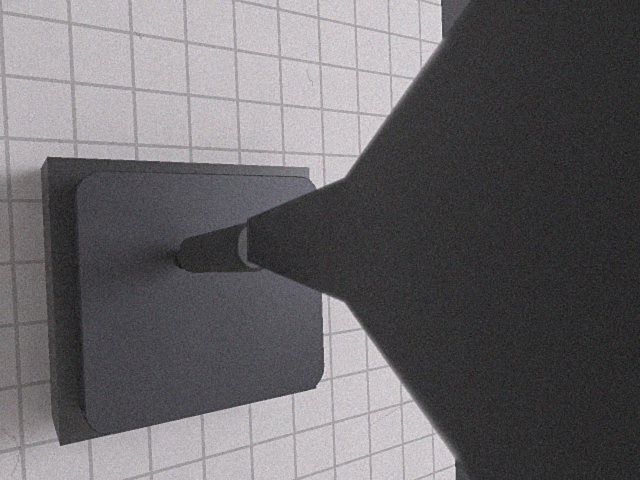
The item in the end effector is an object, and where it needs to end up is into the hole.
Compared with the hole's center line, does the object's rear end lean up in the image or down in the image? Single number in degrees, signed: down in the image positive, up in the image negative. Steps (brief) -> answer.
Tip at (184, 256)
30 mm back along its center line: (220, 251)
If it were straight, that would be at (220, 259)
The difference has a component of 8.4 px up in the image
At about 4.03 px/mm, that's 8.4 / 4.03 = 2.1 mm
Its rear end leans asin(2.1 / 30) = 4° that way, so its tip points down in the image
Answer: -4
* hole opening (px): (183, 259)
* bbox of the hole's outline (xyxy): [174, 250, 192, 268]
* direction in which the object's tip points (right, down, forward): [-0.53, 0.07, 0.85]
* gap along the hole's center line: 0.8 mm
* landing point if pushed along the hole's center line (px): (183, 256)
